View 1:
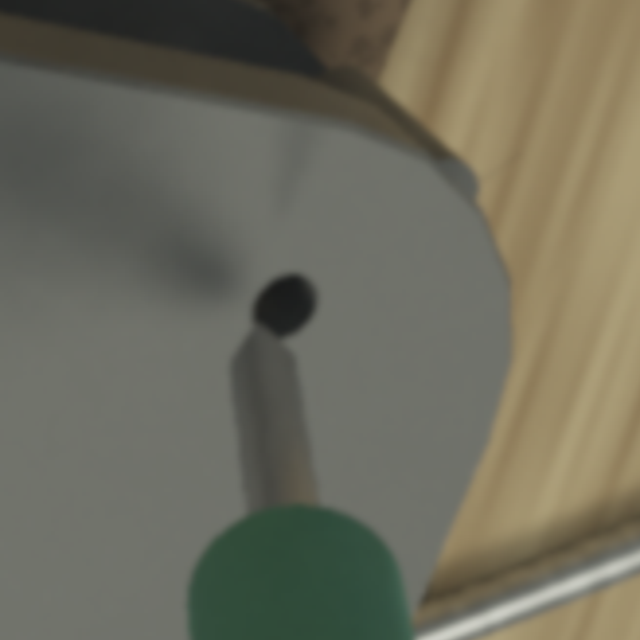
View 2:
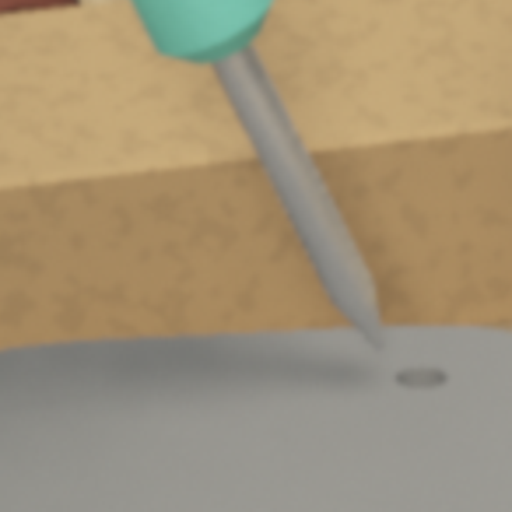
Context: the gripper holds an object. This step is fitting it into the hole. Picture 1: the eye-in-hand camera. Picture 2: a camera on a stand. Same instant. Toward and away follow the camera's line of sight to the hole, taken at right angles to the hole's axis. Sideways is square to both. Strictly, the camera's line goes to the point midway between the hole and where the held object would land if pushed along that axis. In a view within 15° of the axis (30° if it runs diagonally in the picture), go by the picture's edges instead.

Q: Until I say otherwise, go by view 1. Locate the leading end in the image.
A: (257, 327)
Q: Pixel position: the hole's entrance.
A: (284, 306)
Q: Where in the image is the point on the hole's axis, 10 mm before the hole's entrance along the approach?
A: (368, 395)
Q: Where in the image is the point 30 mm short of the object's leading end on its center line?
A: (295, 600)
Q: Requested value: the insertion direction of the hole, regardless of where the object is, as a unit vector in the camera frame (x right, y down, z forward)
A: [-0.40, -0.43, 0.81]
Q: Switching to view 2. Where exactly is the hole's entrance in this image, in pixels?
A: (421, 377)
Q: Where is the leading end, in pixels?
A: (380, 348)
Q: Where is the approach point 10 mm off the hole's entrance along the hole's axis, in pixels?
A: (418, 258)
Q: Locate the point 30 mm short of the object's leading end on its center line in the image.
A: (215, 21)
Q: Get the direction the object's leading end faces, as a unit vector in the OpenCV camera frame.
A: [0.42, 0.82, 0.38]
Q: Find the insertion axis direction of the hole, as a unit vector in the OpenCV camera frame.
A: [0.04, 0.93, 0.37]
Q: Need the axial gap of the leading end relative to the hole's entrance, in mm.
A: 3 mm
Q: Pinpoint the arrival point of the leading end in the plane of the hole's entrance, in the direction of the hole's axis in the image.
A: (381, 380)
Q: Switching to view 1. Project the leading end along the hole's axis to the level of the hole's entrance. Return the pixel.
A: (235, 303)
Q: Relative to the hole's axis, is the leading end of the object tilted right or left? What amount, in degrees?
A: Right, 13.5 deg
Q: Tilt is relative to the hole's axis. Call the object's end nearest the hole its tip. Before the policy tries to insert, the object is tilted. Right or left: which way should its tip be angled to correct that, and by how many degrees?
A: Left, 13.5 degrees
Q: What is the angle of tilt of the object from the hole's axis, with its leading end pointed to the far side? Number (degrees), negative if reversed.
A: 19.0
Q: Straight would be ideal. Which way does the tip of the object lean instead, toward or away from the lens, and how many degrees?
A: Away from the lens, 19.0°
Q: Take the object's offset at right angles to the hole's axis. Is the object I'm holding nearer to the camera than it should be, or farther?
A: It's nearer than it should be.
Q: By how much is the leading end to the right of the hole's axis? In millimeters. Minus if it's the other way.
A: -2
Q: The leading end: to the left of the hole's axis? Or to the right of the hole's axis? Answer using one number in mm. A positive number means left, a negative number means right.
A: 2
